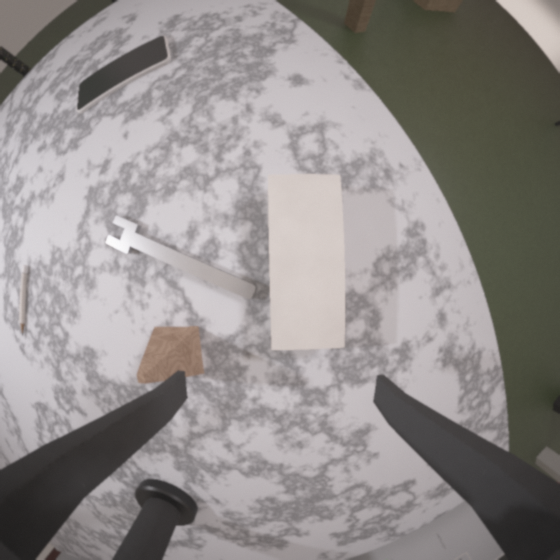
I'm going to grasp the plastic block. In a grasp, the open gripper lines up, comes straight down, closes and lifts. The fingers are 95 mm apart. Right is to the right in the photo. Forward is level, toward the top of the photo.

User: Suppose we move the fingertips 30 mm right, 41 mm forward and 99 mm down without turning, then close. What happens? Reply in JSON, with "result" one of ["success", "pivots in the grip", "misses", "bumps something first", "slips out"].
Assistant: {"result": "success"}
